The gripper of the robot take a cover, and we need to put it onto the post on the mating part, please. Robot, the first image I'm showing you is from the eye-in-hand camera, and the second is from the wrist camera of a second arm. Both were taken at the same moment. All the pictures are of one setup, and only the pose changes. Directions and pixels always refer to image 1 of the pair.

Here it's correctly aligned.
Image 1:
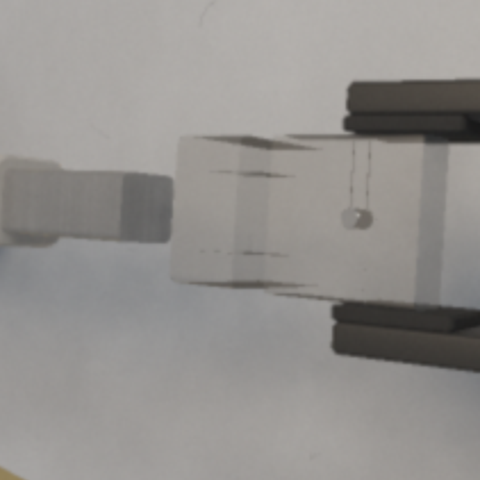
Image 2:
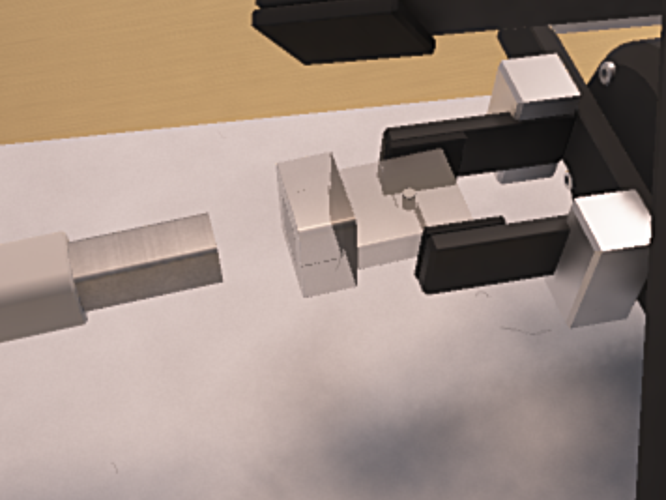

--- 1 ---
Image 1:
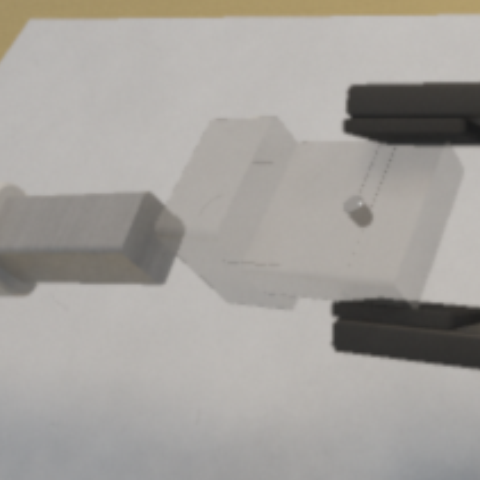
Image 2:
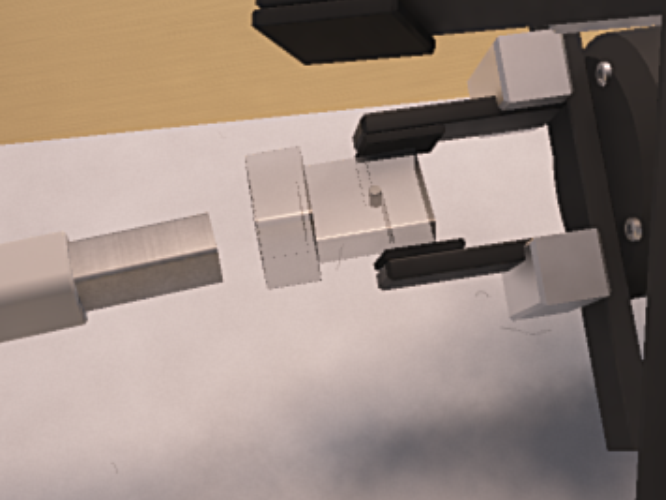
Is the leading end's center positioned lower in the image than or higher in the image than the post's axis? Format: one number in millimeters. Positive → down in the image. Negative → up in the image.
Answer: -4.0
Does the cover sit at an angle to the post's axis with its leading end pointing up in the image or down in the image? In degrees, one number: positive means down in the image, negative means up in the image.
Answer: -3
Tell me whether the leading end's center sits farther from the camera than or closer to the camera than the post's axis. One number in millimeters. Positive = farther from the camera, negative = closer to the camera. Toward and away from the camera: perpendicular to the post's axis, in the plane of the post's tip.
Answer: 4.2
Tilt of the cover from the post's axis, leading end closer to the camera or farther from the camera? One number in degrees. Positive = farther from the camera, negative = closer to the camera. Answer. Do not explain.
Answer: 5
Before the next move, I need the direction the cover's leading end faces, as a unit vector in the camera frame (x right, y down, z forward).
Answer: [-0.86, -0.04, 0.51]
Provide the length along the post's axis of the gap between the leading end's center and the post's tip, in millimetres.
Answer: 10.1
